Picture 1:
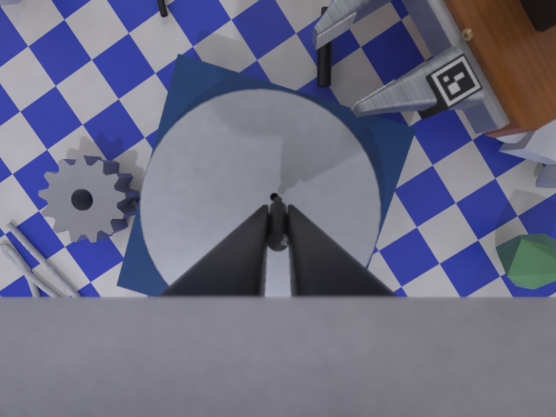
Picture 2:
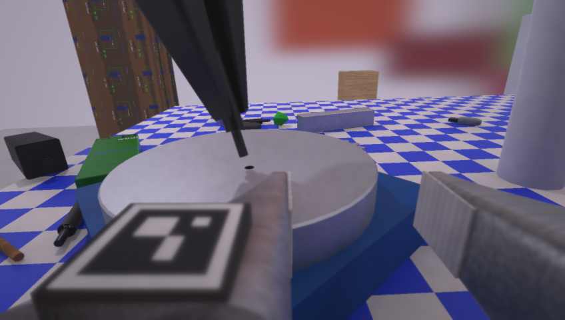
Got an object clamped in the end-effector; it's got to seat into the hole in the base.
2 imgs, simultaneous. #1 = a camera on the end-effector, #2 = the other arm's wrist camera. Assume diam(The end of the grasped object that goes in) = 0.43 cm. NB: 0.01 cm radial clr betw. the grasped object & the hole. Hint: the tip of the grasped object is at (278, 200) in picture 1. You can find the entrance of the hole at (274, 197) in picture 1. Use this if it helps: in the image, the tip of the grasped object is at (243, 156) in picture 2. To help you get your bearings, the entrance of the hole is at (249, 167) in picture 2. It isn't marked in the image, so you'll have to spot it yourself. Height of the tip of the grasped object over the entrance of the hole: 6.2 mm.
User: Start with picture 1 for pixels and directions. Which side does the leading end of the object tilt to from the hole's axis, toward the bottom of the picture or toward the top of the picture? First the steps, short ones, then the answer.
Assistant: Leading end at (278, 200)
30 mm back along its center line: (278, 225)
If it were straight, that would be at (276, 205)
The difference has a component of 19.6 px toward the bottom of the picture
At about 2.34 px/mm, that's 19.6 / 2.34 = 8.4 mm
Its tail end leans asin(8.4 / 30) = 16° that way, so its leading end points toward the top of the picture
Final answer: Up
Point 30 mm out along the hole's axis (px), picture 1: (272, 202)
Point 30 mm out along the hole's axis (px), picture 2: (244, 102)
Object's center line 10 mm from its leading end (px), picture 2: (237, 135)
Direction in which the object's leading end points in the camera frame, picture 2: [0.28, 0.94, 0.21]
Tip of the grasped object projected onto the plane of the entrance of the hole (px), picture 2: (244, 168)
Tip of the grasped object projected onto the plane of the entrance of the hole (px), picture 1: (278, 199)
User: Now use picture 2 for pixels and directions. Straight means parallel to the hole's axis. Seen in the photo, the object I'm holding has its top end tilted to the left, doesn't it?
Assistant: Yes
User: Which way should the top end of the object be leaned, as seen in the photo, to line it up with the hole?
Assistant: Right
